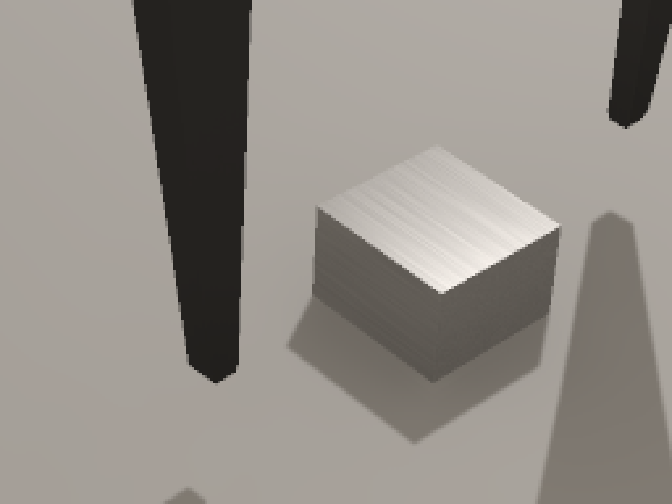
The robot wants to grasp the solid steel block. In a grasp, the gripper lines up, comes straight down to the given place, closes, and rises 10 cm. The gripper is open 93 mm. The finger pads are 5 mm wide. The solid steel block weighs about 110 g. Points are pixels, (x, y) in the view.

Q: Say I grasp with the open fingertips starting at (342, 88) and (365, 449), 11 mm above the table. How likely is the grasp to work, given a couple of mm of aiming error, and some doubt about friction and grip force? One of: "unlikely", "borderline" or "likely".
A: unlikely
